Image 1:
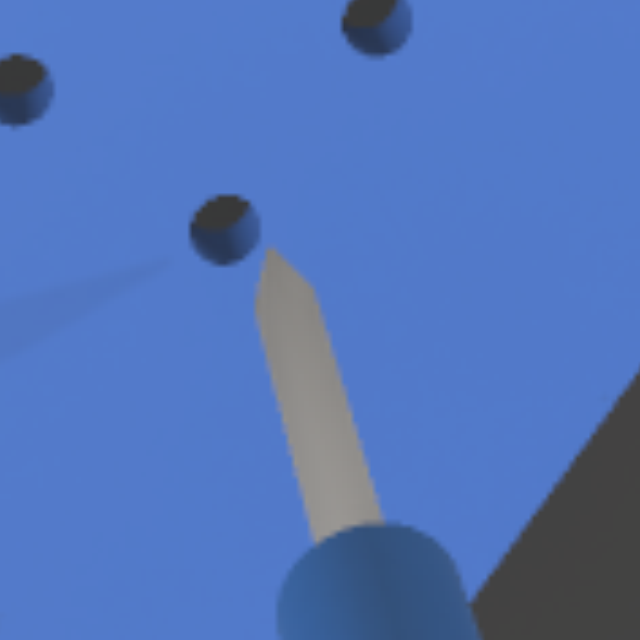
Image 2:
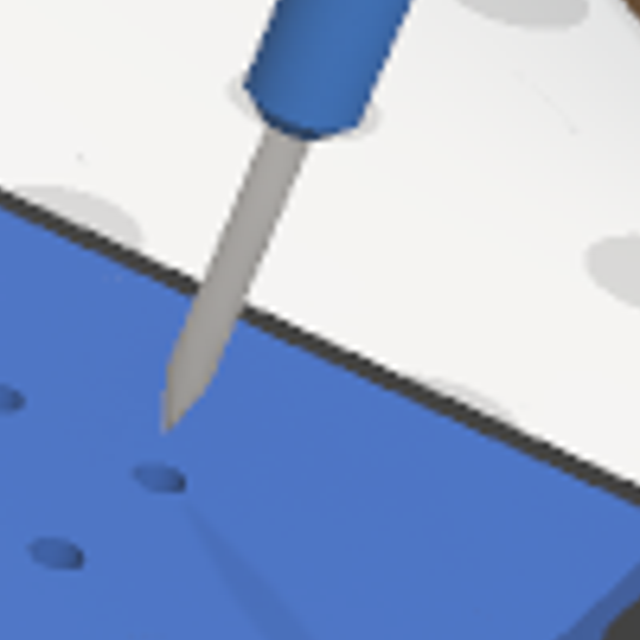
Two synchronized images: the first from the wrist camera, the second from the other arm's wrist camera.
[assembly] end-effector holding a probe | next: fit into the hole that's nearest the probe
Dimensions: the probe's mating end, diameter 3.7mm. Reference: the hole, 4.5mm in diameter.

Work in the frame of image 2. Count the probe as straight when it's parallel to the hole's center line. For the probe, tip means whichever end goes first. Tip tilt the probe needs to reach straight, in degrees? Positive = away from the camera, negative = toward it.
+3.3°
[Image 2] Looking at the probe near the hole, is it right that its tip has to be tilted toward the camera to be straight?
No
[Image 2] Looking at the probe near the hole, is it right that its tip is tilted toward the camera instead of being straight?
Yes
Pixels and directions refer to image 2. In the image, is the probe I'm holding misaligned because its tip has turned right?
No
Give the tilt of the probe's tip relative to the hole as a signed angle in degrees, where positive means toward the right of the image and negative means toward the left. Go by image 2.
-7.2°
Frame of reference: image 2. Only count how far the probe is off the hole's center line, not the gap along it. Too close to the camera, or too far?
Too far.
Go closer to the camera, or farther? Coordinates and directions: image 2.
Closer.
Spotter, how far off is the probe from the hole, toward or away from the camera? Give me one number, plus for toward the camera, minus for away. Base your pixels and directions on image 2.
-2 mm
